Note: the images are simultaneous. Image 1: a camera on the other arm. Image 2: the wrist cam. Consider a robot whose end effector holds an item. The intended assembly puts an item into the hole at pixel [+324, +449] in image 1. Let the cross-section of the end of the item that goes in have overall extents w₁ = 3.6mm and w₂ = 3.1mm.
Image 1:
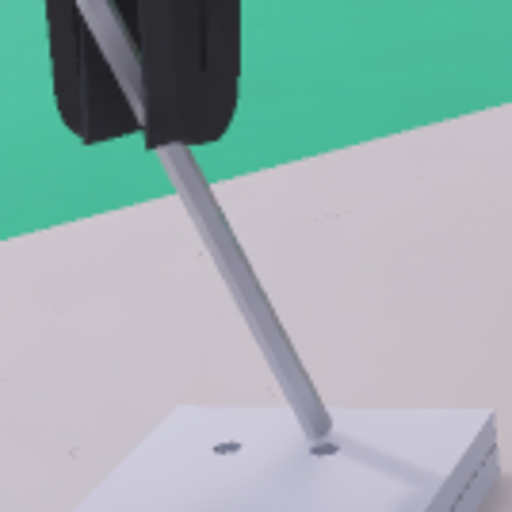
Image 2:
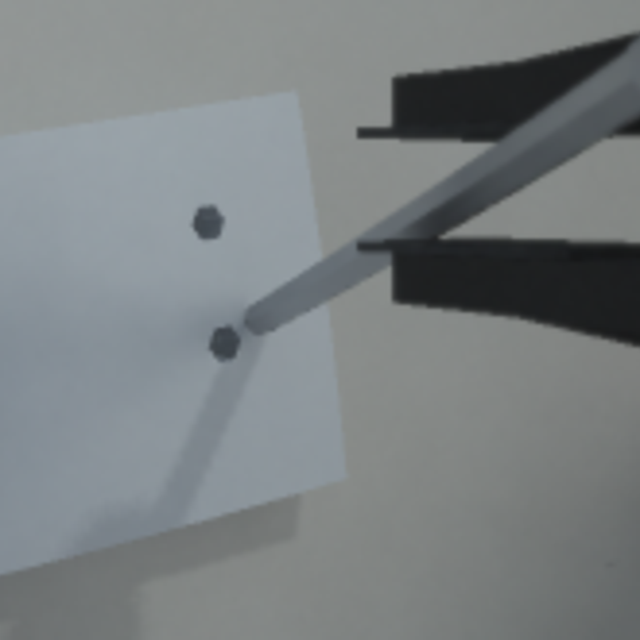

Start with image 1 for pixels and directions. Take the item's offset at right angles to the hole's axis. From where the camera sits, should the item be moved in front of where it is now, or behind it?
in front
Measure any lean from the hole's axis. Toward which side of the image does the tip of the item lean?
Right
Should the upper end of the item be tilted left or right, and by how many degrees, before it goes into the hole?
Right, 18.5 degrees
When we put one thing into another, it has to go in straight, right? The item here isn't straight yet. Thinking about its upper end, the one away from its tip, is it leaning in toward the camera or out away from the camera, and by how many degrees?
In toward the camera, 6.3 degrees.
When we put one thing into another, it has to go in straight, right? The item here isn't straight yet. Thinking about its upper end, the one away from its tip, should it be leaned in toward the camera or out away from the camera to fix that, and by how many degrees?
Out away from the camera, 6.3 degrees.
